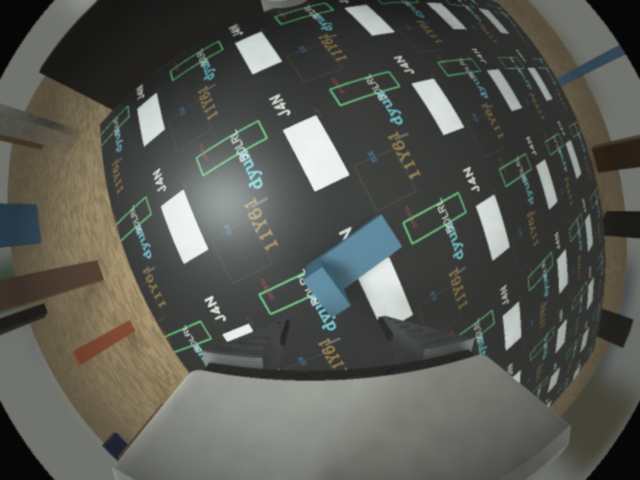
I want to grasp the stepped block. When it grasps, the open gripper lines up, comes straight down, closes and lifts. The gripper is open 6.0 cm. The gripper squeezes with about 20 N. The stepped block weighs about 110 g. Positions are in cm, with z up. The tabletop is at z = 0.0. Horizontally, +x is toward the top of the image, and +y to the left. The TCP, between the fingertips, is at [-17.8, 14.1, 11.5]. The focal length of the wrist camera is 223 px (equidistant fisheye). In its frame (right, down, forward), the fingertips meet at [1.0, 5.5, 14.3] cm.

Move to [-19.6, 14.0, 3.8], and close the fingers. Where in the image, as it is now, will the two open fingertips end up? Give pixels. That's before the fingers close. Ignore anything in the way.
[300, 307] and [359, 305]

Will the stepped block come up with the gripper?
No.

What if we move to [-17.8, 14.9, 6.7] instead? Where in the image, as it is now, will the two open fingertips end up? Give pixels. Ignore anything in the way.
[287, 299] and [355, 298]

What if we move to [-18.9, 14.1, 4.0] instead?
[299, 301] and [358, 299]

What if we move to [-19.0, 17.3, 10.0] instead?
[252, 326] and [330, 327]

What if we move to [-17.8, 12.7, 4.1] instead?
[313, 291] and [372, 289]

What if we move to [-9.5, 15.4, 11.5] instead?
[267, 197] and [362, 196]

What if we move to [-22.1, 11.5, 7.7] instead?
[326, 347] and [390, 342]

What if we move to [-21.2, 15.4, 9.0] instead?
[280, 345] and [352, 344]

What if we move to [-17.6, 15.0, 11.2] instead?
[278, 317] and [365, 315]
